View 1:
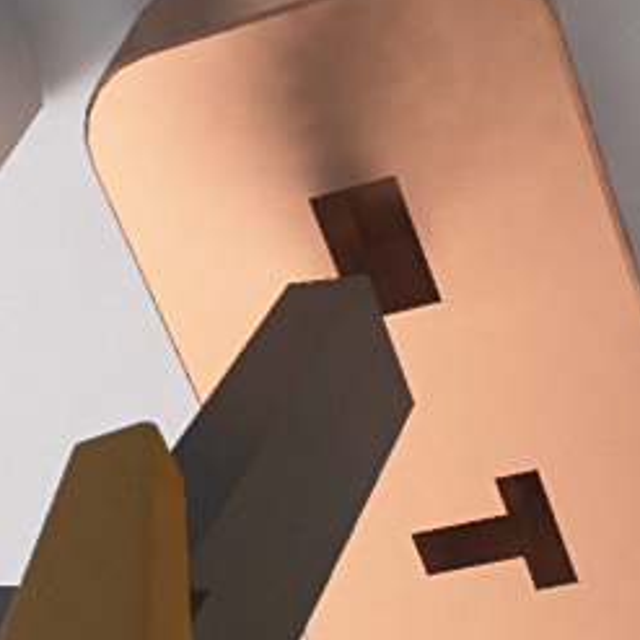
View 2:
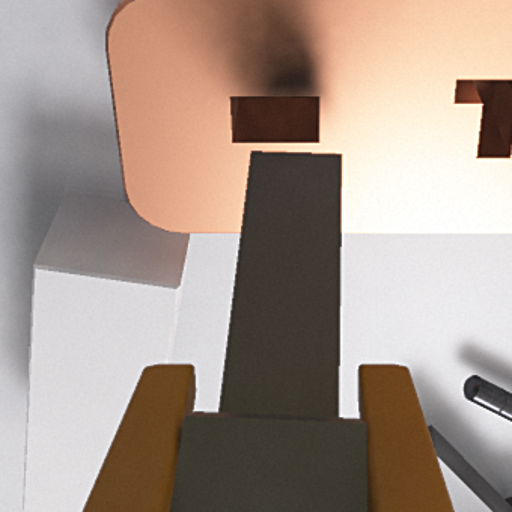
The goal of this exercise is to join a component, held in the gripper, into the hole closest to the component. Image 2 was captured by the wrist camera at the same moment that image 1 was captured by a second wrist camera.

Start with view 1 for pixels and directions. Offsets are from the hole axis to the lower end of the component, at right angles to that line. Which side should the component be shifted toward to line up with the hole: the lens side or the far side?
the lens side
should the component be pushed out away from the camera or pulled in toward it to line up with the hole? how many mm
pulled in toward the camera, 5 mm
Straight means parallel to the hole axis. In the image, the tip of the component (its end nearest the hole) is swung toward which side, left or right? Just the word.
right
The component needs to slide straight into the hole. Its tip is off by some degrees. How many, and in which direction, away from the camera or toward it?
4 degrees, toward the camera.
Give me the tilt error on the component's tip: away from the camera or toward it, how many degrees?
Toward the camera, 4°
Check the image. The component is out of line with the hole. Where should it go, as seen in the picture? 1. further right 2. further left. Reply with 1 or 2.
1
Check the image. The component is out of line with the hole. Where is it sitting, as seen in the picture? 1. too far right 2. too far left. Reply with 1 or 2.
2
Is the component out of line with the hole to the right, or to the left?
left
